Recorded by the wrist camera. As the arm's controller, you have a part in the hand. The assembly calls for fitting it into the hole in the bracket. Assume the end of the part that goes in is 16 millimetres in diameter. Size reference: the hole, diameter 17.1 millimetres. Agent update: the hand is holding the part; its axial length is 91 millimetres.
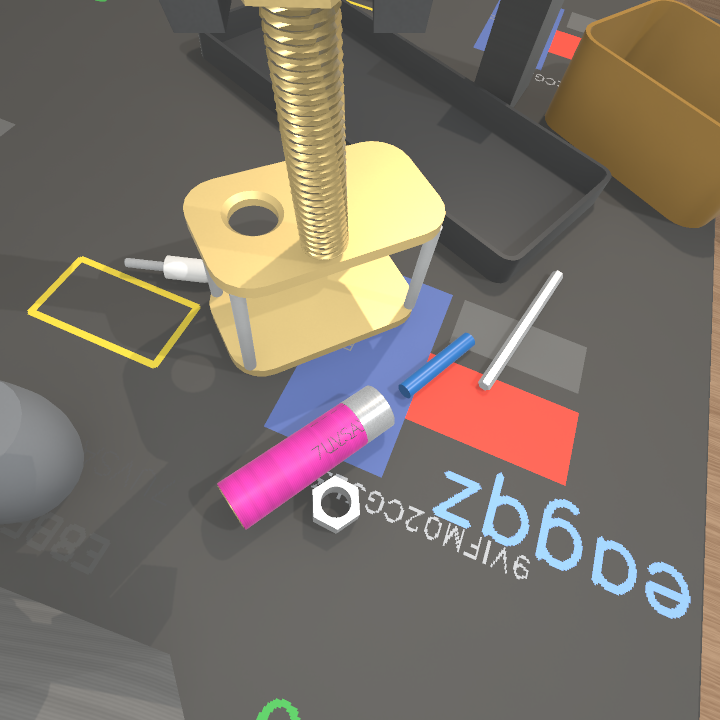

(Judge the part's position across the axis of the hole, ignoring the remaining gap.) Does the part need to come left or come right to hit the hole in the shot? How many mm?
Left, 23 mm
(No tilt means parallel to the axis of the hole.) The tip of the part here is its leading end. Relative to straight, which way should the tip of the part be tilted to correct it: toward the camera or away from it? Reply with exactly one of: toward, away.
toward
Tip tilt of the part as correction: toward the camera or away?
As correction, the tip should be tilted 4° toward the camera.
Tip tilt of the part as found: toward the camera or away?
As found, the tip is tilted 4° away from the camera.
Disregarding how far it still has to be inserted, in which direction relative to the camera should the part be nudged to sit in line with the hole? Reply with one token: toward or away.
away
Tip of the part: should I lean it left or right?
Left.
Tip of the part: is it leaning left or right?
Right.
